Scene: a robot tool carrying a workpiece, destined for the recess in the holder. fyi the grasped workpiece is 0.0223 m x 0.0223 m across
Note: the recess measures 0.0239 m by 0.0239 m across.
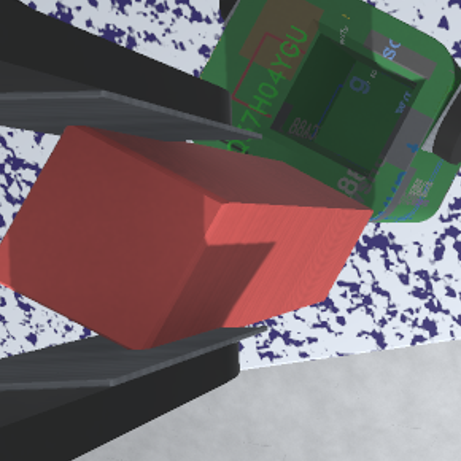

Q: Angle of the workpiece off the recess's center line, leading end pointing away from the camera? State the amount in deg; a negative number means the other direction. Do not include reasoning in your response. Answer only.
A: 0.0
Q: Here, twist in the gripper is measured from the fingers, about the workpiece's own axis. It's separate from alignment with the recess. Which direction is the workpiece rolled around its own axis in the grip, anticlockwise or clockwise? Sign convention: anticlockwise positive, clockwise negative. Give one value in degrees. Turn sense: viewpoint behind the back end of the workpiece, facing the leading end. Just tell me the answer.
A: -30.2
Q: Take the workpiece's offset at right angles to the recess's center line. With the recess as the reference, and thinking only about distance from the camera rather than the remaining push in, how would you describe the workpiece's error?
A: Further from the camera than the target
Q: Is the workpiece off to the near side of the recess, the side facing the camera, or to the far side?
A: far
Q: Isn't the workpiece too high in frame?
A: No
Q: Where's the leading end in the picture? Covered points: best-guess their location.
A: (304, 231)
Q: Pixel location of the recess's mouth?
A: (340, 104)
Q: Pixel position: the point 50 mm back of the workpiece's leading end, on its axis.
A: (142, 237)
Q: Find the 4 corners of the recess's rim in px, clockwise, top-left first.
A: (316, 30), (415, 81), (364, 177), (265, 127)
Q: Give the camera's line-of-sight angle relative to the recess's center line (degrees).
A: 22.8 deg
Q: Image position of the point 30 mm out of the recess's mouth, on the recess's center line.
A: (273, 69)
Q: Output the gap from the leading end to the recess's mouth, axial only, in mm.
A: 0 mm
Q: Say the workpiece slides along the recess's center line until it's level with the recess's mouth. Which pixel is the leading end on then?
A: (305, 231)
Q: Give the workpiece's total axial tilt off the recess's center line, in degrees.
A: 0.0 deg
